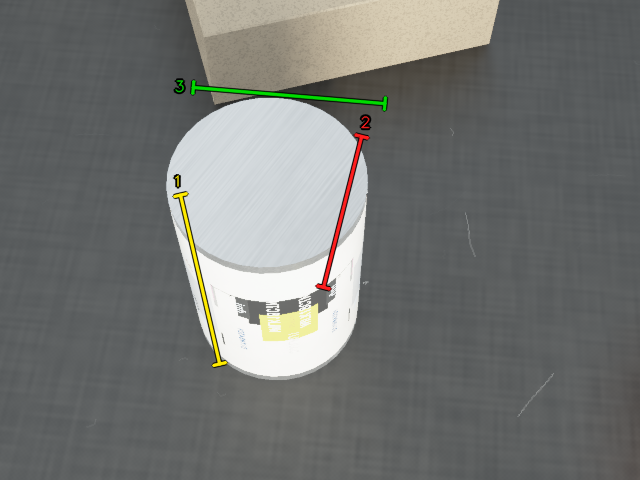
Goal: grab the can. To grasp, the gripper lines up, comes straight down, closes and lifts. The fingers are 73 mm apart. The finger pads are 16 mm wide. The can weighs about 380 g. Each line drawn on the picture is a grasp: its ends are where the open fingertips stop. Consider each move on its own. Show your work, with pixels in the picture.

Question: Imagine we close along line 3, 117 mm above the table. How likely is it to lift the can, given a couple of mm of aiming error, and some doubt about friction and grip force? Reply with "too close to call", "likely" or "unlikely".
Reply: Open fingertips: [193, 87] and [384, 103]
Way in: clear.
Between the pads: nothing. They close 7 mm short of it.
Answer: unlikely

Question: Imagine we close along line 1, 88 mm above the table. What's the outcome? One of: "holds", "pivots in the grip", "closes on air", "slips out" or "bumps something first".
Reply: Open fingertips: [180, 195] and [219, 364]
Way in: a finger hits the can at [190, 150].
Answer: bumps something first
